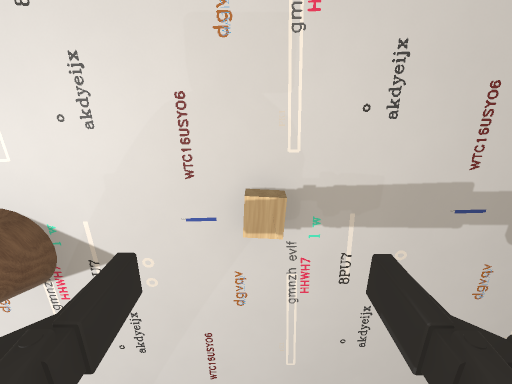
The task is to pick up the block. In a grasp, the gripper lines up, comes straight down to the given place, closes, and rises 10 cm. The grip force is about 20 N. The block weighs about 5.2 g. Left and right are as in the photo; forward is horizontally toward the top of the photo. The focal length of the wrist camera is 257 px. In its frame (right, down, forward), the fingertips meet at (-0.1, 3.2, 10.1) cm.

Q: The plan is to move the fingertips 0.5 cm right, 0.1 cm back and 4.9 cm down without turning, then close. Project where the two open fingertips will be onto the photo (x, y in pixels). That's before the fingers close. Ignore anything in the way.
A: (185, 222) and (342, 223)

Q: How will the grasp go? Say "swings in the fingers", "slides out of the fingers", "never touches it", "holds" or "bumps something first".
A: never touches it

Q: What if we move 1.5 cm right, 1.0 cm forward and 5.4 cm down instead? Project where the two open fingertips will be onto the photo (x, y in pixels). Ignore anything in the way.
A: (203, 199) and (358, 200)

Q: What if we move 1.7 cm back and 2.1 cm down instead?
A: (163, 276) and (345, 277)
